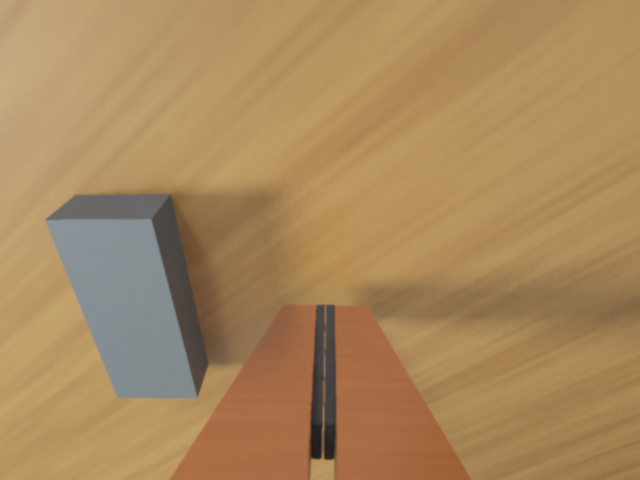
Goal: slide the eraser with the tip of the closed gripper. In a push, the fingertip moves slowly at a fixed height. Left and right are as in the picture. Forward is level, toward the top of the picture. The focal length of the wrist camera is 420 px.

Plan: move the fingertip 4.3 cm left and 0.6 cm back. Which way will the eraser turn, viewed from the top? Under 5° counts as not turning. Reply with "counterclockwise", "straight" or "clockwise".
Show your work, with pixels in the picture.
The push goes from [325, 321] to [151, 337].
In the picture, it goes mostly left.
The center of mass is at [141, 305].
The push's line passes below the center of mass.
Pushing left, below the center of mass, turns it clockwise.
Answer: clockwise
